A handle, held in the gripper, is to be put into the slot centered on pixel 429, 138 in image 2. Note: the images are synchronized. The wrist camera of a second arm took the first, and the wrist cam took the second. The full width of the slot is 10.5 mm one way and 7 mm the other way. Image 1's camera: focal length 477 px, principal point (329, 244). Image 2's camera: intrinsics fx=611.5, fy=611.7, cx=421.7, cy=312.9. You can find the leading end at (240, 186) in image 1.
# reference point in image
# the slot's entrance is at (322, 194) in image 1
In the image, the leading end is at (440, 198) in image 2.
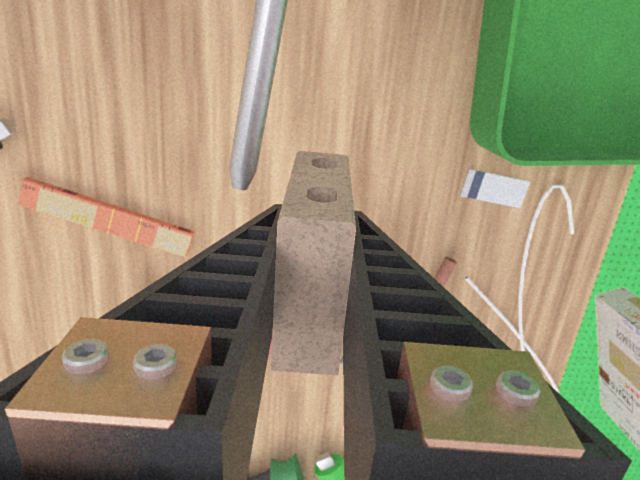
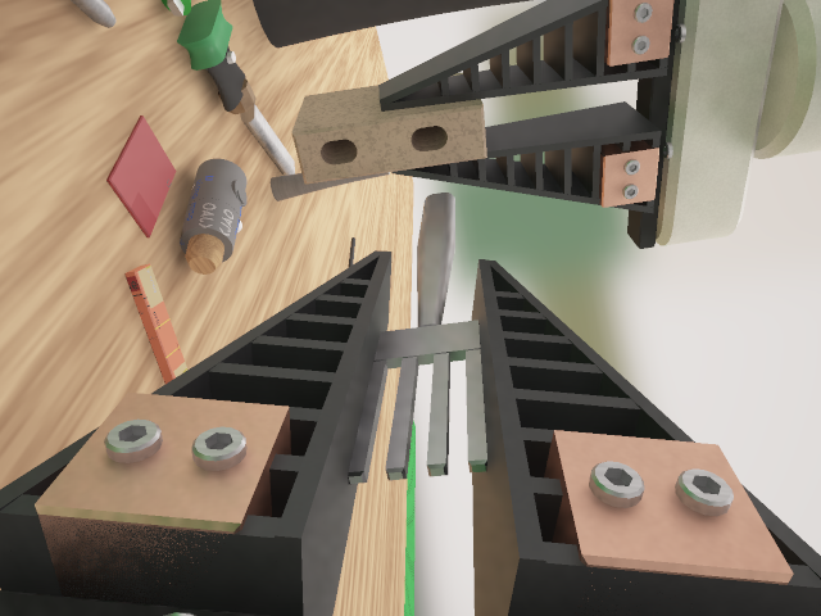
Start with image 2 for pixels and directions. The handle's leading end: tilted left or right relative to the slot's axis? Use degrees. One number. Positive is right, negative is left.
+5
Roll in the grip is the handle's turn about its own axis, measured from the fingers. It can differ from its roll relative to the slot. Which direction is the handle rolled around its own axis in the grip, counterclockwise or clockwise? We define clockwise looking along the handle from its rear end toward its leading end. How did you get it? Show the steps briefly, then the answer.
Across its leading end, its midline runs from (431, 200) to (449, 197)
Square in the fingers, that would run from (431, 198) to (449, 199)
So it's rolled about 14° counterclockwise
Final answer: counterclockwise
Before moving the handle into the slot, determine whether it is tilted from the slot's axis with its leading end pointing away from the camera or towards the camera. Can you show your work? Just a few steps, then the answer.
If it were straight, the handle would be seen about 25° from end-on
It's seen about 17° from end-on
Its rear end leans 25 - 17 = 8° towards the camera, so its leading end points away from the camera
Final answer: away
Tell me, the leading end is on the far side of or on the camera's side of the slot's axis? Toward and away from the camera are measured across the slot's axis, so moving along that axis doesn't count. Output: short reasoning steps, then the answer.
Image 2: leading end at (440, 198), slot at (429, 138)
Image 1: leading end at (240, 186), slot at (322, 194)
Let g be the gap along the axis, d the offset away from image 2's camera, and s the offset to the right in image 2
s ≈ -0.3 mm
In image 2 it looks 17.8 mm out along the axis: 0.33 g + 0.94 d = 17.8
In image 1 it looks 0.1 mm out along the axis: 0.94 g - 0.02 d - 0.33 s = 0.1
Solving: g = 0.4 mm, d = 18.8 mm
Final answer: far side
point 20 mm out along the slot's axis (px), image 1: (329, 105)
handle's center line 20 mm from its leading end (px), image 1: (255, 96)
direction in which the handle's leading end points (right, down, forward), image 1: [-0.23, 0.91, 0.33]
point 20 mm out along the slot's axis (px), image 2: (434, 164)
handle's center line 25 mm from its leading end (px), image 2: (437, 226)
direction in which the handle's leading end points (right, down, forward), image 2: [0.05, -0.46, 0.89]
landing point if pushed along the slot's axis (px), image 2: (440, 198)
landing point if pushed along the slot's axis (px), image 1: (240, 188)
